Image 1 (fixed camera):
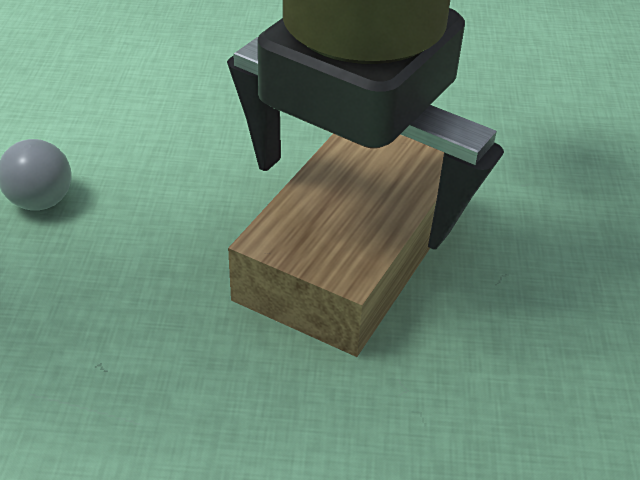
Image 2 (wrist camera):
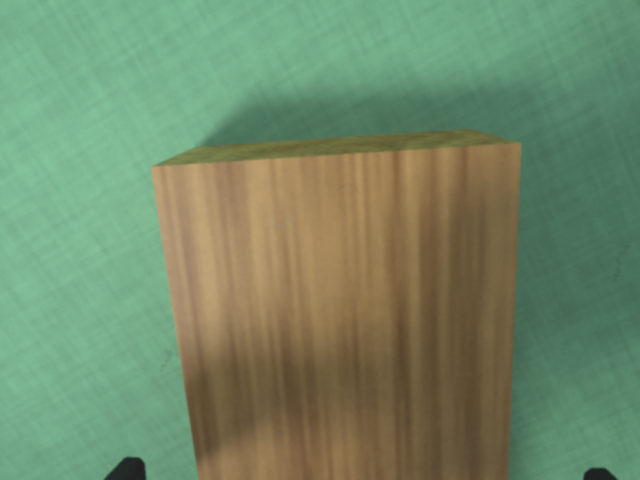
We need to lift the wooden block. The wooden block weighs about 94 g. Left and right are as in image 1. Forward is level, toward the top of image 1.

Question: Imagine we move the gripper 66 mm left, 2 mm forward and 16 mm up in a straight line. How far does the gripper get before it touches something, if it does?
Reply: All the way
